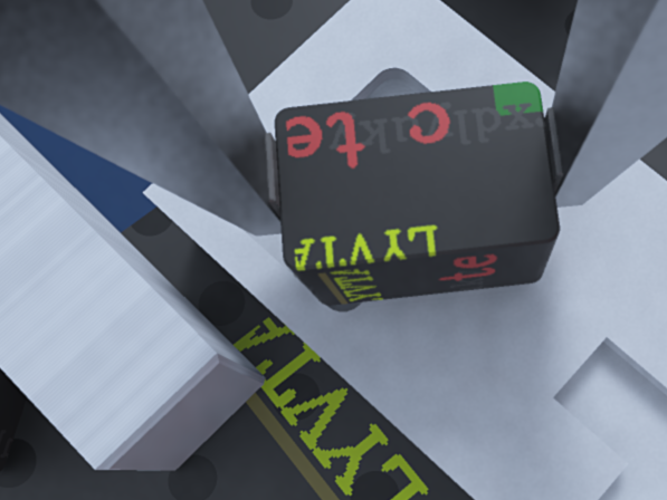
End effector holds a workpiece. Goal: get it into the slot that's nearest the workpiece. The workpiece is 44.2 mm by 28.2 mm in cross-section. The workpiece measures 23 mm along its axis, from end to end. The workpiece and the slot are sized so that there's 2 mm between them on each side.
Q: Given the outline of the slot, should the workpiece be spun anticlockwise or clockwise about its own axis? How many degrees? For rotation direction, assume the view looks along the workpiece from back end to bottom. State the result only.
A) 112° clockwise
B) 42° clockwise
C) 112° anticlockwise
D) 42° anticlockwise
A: D
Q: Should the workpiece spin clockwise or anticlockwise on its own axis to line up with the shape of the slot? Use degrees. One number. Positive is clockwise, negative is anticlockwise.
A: -42
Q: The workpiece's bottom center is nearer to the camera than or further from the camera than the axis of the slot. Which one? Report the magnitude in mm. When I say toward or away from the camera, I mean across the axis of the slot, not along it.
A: Nearer, 12.1 mm
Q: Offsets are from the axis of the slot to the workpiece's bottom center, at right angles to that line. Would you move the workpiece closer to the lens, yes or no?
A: No
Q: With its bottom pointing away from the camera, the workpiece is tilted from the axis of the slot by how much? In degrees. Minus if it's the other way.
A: 1
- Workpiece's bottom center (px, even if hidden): [424, 226]
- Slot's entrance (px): [369, 184]
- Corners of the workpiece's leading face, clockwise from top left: [310, 174], [524, 150], [541, 280], [320, 305]
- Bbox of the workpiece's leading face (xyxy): [310, 150, 541, 305]
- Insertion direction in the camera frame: [0.00, 0.19, 0.98]
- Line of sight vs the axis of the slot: 28°
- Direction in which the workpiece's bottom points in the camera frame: [0.02, 0.17, 0.99]
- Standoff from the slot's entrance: 2.1 mm
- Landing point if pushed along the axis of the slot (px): [424, 230]
